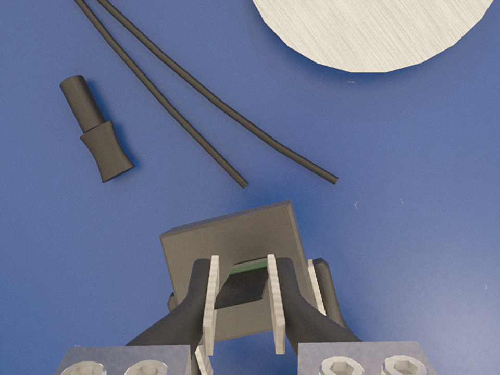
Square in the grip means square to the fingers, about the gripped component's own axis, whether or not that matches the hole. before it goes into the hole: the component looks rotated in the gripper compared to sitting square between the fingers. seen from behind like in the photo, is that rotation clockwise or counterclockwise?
counterclockwise
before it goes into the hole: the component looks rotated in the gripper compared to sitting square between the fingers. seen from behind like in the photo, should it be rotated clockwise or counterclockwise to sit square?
clockwise
